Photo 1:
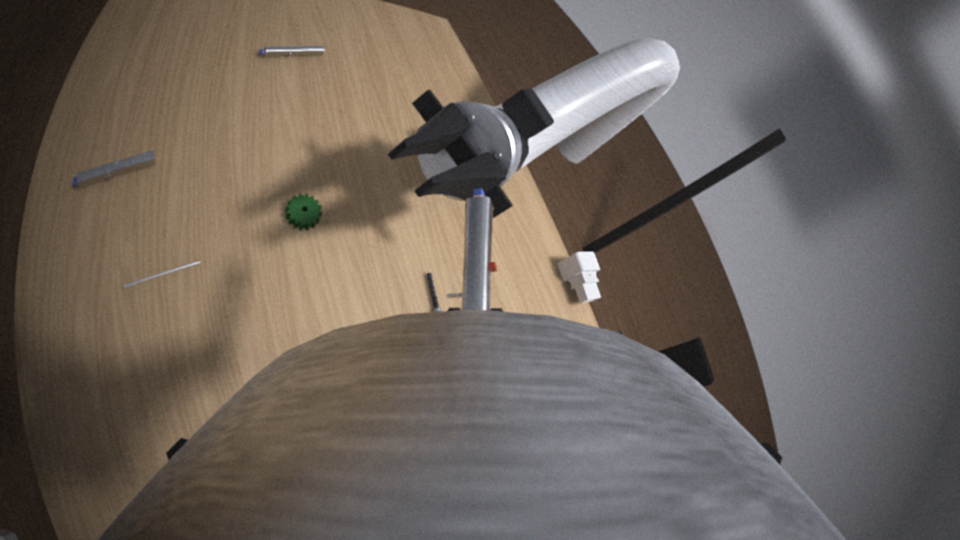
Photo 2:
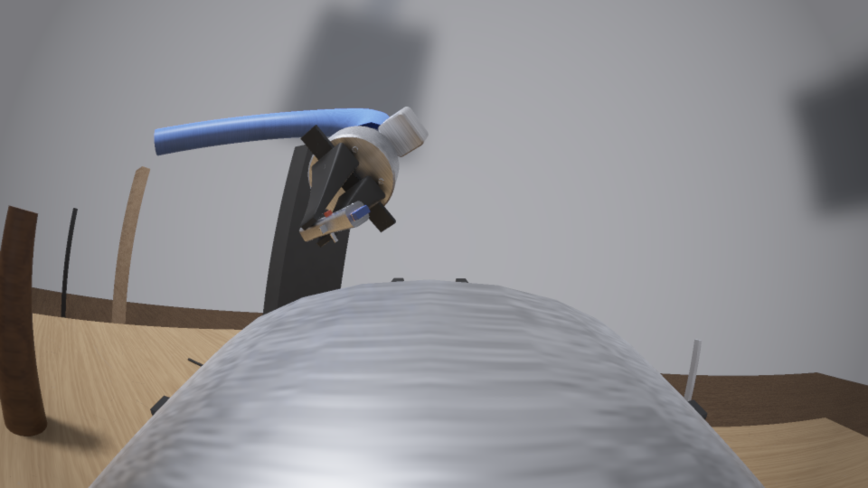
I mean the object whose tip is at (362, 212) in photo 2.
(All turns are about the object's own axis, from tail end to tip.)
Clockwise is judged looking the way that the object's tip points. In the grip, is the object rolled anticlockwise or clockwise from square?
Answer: anticlockwise
